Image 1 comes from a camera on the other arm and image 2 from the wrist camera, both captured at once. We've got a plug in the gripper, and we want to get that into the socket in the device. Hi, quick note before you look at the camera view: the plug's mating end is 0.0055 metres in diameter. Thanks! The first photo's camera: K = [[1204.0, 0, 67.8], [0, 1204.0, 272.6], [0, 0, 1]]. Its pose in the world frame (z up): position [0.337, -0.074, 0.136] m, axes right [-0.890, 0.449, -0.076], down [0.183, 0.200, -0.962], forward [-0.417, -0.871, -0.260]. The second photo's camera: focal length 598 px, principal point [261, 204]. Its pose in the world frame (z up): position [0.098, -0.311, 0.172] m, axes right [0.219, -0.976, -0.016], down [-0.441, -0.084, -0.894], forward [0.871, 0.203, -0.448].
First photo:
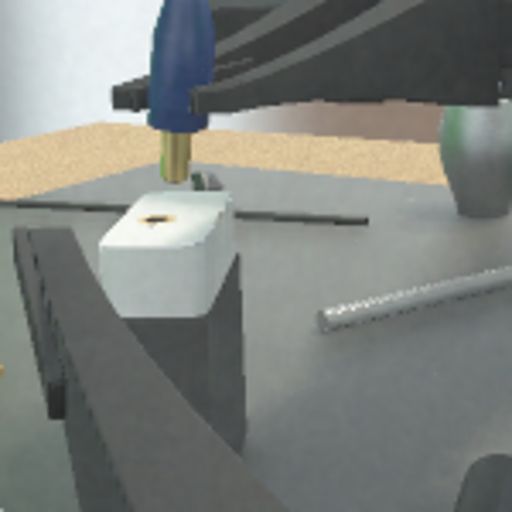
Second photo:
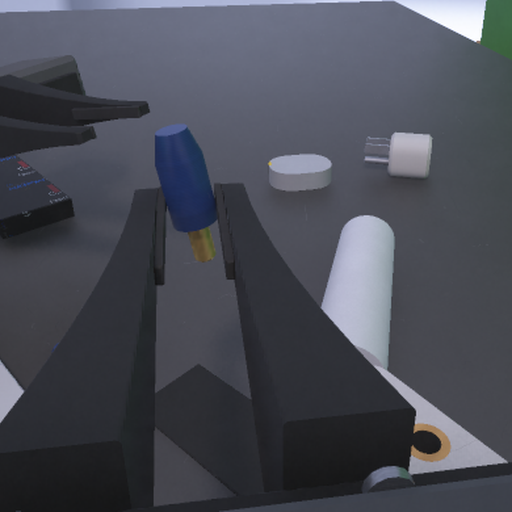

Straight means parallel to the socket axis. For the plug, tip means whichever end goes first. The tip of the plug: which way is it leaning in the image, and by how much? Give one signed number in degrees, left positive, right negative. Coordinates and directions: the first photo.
6°

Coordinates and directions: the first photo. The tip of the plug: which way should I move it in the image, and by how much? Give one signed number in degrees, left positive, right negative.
-6°

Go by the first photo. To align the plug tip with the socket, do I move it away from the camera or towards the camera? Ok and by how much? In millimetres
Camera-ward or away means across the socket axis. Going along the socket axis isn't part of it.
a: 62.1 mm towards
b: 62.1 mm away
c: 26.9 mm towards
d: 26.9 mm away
b

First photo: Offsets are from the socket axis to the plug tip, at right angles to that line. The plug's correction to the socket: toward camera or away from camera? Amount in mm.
Away from camera, 62.1 mm.

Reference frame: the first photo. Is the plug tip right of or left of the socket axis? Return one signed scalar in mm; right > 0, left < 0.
4.2

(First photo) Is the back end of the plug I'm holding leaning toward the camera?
Yes.
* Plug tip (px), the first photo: [174, 180]
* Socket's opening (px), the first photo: [156, 219]
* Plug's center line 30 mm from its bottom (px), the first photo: [184, 22]
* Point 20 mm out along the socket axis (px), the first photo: [151, 138]
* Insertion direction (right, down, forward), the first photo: [0.08, 0.96, 0.26]
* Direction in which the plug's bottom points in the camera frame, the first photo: [-0.03, 0.92, 0.40]
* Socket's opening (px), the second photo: [426, 442]
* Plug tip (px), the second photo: [206, 258]
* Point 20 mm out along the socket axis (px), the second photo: [437, 368]
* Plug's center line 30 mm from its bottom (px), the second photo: [176, 148]
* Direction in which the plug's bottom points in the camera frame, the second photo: [0.19, 0.88, 0.43]
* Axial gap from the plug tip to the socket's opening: 21.6 mm
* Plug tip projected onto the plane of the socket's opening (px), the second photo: [210, 326]
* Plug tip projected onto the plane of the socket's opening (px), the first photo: [180, 289]

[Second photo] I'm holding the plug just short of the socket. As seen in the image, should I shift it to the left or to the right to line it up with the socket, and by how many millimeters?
To the right, 51.1 mm

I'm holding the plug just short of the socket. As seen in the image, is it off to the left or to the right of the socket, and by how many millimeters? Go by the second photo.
To the left, 51.1 mm
